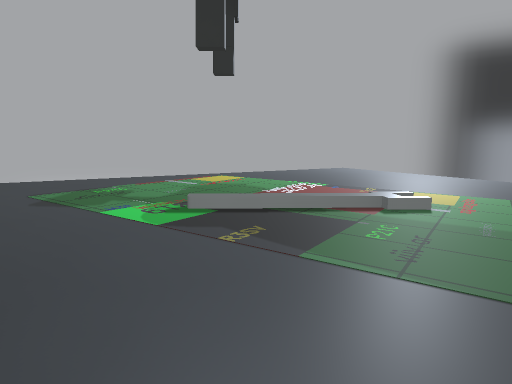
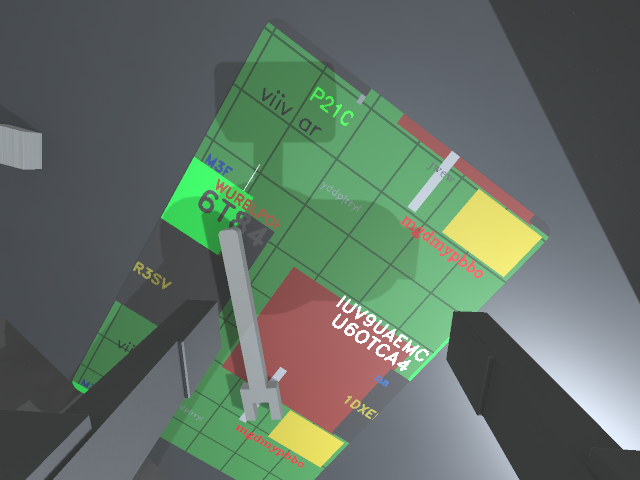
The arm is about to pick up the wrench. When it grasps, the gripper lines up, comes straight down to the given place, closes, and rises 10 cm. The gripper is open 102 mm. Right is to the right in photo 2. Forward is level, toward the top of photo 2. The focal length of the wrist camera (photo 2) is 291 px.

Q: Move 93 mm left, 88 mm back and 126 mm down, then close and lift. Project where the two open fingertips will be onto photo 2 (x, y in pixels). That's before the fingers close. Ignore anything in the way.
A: (185, 332) and (289, 337)

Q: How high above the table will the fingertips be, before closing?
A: 6 mm

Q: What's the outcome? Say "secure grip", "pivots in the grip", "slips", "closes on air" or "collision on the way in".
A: secure grip

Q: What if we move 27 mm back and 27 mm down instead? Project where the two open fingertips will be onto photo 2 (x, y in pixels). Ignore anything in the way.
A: (242, 341) and (425, 350)

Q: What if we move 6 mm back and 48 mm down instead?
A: (251, 291) and (418, 298)

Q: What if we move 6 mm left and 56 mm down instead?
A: (245, 277) and (406, 283)
